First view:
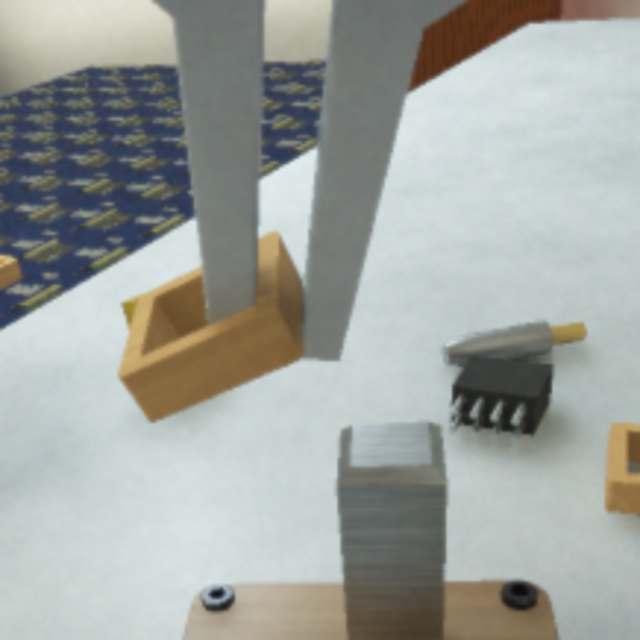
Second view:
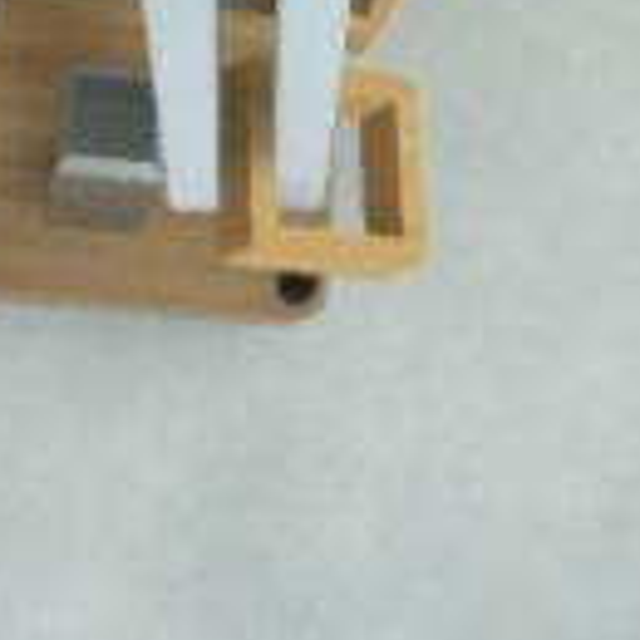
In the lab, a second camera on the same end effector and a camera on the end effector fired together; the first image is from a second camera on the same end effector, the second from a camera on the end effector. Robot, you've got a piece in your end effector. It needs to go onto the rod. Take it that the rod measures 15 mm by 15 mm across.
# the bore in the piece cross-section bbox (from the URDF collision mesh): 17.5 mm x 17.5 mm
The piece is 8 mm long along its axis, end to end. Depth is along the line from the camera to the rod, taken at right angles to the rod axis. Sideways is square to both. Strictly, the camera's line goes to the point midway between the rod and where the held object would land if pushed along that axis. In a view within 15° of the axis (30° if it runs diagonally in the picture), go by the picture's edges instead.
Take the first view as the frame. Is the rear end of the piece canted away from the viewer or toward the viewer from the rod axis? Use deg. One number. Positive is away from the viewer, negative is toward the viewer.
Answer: -3.3
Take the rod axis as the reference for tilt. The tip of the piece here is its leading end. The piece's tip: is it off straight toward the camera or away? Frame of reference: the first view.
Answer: Away, by 3.3°.
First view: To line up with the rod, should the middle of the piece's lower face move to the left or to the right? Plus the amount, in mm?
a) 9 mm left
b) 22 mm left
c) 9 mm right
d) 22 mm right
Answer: d
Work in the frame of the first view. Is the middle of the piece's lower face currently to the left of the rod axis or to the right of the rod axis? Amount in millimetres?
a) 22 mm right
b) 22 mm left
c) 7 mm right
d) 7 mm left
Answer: b
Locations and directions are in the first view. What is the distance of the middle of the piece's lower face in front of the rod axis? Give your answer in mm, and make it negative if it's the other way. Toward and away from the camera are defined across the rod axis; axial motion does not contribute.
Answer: -11
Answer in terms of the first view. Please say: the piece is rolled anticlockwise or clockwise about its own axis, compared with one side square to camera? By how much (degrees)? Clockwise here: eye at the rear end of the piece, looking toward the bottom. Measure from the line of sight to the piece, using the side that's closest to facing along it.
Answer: 17.5 degrees clockwise
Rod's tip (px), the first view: (390, 443)
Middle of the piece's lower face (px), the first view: (228, 348)
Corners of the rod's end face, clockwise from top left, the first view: (352, 425), (428, 421), (431, 464), (350, 467)
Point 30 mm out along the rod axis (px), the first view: (385, 233)
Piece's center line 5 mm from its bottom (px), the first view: (212, 320)
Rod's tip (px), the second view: (115, 118)
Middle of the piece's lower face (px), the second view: (302, 178)
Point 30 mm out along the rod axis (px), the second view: (135, 51)
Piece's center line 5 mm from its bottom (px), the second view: (323, 167)
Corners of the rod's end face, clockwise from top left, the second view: (77, 74), (160, 83), (154, 164), (69, 155)
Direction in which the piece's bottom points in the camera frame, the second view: [-0.48, 0.27, 0.83]
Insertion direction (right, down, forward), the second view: [-0.16, 0.23, 0.96]
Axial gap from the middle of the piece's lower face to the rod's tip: 12 mm
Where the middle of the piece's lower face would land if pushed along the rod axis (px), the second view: (283, 197)
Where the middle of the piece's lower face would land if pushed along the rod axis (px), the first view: (239, 420)
